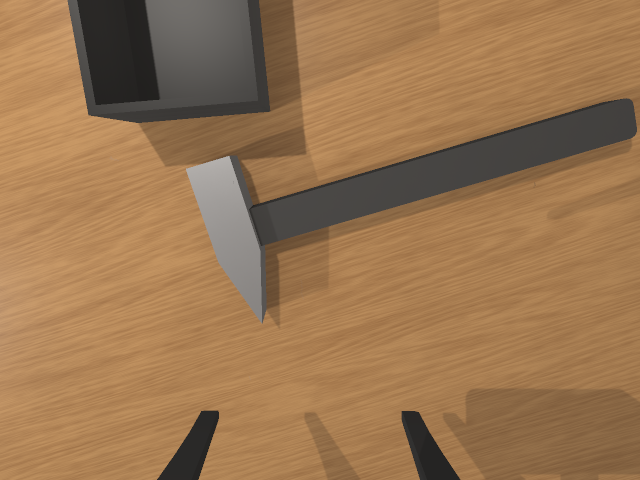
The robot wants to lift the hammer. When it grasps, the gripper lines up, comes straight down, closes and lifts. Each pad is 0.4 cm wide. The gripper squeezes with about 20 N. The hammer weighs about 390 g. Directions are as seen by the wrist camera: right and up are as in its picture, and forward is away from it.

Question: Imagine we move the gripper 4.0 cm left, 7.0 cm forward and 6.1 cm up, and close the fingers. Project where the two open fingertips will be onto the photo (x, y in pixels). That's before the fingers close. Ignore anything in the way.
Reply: (174, 253) and (305, 254)

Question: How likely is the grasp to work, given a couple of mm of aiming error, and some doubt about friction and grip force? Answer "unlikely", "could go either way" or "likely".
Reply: could go either way

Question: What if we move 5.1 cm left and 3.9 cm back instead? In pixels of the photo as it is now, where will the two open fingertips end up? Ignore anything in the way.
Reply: (23, 464) and (259, 464)

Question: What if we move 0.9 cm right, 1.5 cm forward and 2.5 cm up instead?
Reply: (248, 342) and (416, 343)

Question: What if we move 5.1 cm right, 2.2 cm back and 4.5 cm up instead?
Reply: (354, 307) and (562, 309)

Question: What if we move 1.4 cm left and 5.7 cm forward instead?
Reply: (216, 371) and (354, 371)

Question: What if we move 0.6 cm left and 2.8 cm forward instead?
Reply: (219, 389) and (376, 390)

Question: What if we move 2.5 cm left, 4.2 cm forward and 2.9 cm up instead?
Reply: (187, 321) and (335, 322)
